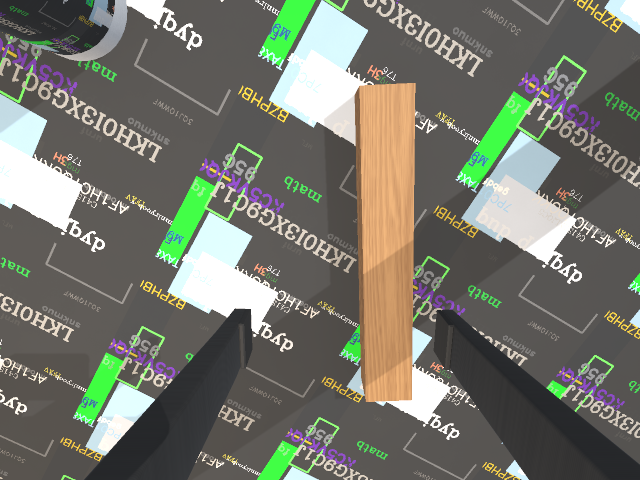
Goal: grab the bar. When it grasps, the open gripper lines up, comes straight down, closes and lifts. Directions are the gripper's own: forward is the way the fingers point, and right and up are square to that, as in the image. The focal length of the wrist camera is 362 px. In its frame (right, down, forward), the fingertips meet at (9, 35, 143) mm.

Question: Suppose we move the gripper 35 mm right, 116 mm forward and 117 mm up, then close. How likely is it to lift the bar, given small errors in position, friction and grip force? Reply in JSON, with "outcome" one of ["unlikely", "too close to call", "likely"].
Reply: {"outcome": "too close to call"}
